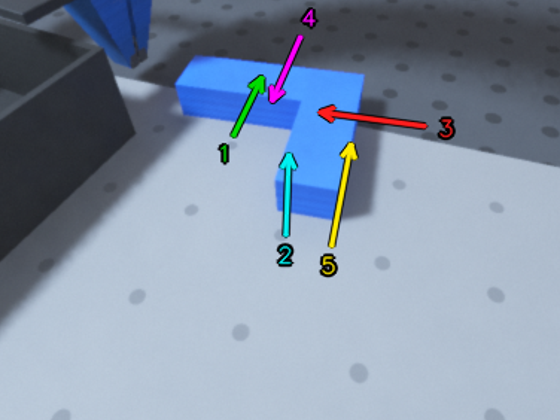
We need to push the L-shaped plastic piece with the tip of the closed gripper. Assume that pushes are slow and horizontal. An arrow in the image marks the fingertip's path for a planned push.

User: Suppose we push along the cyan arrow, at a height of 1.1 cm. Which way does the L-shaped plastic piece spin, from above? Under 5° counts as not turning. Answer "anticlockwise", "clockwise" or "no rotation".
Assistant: no rotation
